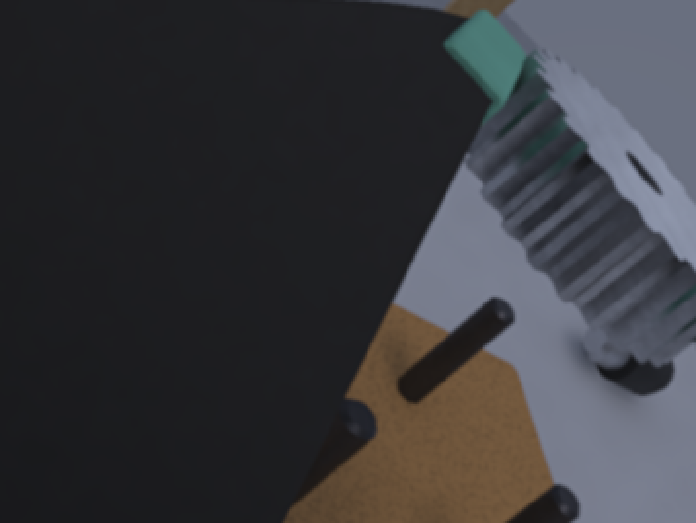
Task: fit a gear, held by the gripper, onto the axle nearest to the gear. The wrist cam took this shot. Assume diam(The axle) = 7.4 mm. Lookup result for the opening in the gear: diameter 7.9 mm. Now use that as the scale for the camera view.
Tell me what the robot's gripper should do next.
Move the gear 3 mm to the near side. Then push it straight on.
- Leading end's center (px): [568, 235]
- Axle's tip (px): [362, 415]
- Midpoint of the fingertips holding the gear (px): [612, 193]
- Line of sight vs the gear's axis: 75 degrees
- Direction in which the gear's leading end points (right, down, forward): [-0.75, 0.62, 0.22]
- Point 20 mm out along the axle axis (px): [456, 334]
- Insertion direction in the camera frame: [-0.73, 0.63, 0.25]
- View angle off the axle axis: 58 degrees
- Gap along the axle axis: 42 mm
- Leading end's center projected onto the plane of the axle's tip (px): [368, 407]
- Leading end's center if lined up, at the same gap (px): [566, 240]
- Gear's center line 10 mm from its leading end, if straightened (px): [621, 189]
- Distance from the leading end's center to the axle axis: 3 mm
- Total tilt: 2 degrees
